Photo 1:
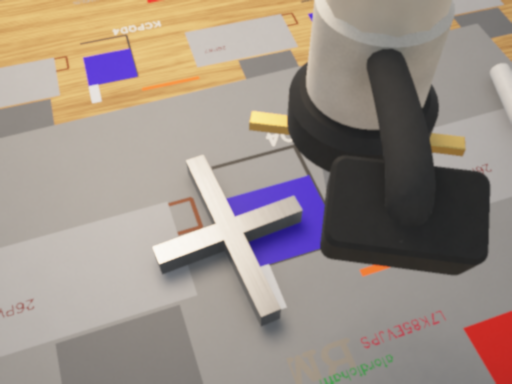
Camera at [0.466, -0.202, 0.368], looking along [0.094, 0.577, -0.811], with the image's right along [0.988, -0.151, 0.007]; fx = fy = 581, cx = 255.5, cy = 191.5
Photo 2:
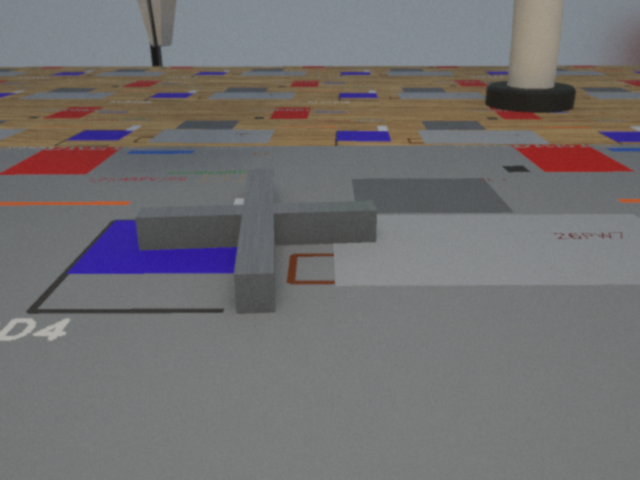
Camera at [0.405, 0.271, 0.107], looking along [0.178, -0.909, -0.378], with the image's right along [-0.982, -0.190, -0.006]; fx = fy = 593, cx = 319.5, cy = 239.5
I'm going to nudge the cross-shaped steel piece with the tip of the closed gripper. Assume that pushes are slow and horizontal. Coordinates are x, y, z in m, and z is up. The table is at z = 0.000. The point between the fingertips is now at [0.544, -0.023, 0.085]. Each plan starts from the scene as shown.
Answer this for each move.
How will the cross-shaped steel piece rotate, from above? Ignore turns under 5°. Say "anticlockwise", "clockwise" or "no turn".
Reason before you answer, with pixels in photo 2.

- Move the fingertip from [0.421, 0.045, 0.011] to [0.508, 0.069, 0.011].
Center of mass: [258, 224]
Path: [389, 248] to [166, 256]
Looking along the push, its line passes 0.041 m left of the center of mass.
Pushing on the left turns it clockwise.
Answer: clockwise

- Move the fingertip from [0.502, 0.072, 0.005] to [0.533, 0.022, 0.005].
Center of mass: [258, 224]
Path: [179, 274] to [160, 226]
Looking along the push, its line passes 0.043 m left of the center of mass.
Pushing on the left turns it clockwise.
Answer: clockwise

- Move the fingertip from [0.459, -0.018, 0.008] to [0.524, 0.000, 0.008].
Center of mass: [258, 224]
Path: [325, 202] to [194, 206]
Looking along the push, its line passes 0.030 m right of the center of mass.
Pushing on the right turns it counterclockwise.
Answer: anticlockwise

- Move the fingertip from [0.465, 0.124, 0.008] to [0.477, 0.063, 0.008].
Center of mass: [258, 224]
Path: [220, 346] to [244, 263]
Looking along the push, its line passes 0.002 m left of the center of mass.
That leaves almost no lever to turn it.
Answer: no turn

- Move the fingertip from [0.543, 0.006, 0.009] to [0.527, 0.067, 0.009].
Center of mass: [258, 224]
Path: [153, 205] to [125, 254]
Looking along the push, its line passes 0.054 m right of the center of mass.
Pushing on the right turns it counterclockwise.
Answer: anticlockwise
